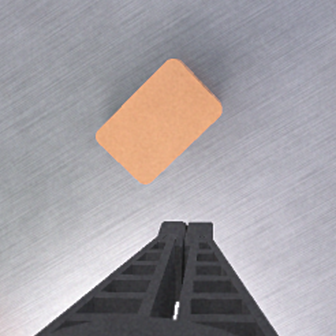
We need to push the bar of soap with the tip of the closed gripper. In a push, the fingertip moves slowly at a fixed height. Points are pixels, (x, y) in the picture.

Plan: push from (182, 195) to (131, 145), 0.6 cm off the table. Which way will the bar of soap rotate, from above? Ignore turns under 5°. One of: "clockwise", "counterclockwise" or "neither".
clockwise
